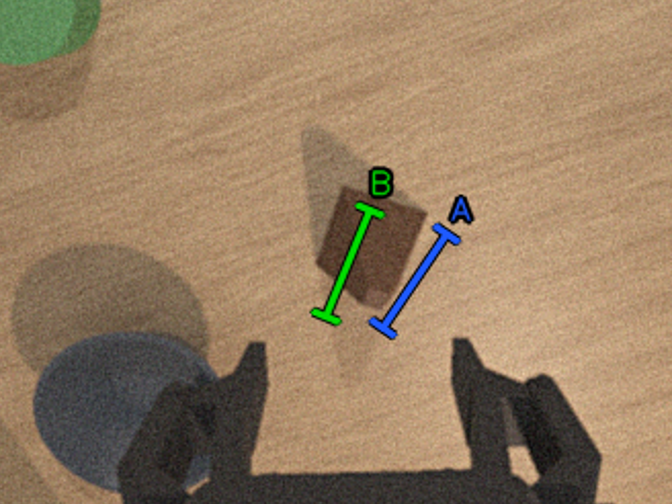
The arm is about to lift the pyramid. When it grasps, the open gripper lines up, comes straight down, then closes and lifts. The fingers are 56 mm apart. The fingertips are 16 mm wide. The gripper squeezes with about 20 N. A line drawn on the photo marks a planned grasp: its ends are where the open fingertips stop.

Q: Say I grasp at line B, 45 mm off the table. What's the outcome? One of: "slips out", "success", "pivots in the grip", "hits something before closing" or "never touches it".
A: success
